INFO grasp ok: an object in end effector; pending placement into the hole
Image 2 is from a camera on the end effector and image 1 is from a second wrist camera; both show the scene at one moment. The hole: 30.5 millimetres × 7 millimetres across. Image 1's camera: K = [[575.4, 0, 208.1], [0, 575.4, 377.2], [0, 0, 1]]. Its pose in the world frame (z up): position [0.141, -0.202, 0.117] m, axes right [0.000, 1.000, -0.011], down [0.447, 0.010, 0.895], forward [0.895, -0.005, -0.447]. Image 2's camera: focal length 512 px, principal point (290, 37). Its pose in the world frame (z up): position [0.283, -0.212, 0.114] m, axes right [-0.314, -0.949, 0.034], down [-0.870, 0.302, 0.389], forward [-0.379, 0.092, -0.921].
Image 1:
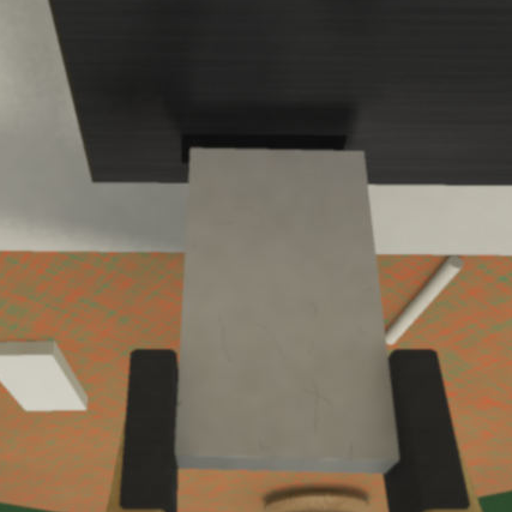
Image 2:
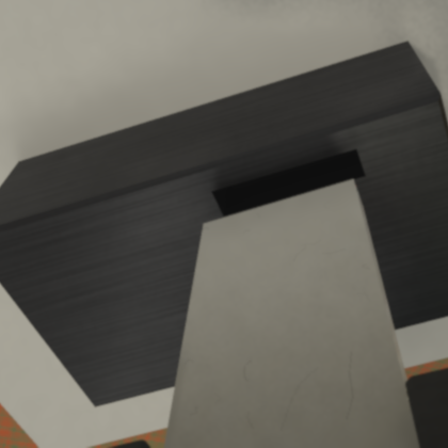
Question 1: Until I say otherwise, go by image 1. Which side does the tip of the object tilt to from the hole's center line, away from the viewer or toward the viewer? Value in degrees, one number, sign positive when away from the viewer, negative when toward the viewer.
-1.9

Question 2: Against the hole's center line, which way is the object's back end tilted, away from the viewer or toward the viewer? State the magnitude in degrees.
1.9° away

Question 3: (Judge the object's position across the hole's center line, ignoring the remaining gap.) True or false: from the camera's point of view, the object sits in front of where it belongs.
True

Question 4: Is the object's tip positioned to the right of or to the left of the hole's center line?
Right

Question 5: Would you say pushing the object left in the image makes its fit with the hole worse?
No

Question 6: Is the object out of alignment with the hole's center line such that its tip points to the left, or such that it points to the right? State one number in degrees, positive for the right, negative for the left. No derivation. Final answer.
1.1

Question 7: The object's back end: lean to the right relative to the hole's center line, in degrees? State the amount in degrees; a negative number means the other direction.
-1.1
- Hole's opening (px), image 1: (262, 149)
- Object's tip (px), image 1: (275, 163)
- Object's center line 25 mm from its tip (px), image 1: (278, 280)
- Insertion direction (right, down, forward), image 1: [0.01, -0.89, 0.45]
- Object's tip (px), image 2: (283, 214)
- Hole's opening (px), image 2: (288, 183)
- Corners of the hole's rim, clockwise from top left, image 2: (211, 191), (356, 148), (365, 176), (223, 217)
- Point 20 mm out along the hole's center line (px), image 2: (292, 262)
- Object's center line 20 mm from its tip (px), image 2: (286, 301)
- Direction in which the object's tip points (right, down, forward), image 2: [-0.04, -0.35, 0.93]
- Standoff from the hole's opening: 5.7 mm
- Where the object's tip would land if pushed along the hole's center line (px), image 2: (282, 194)
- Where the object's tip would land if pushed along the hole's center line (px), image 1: (273, 140)
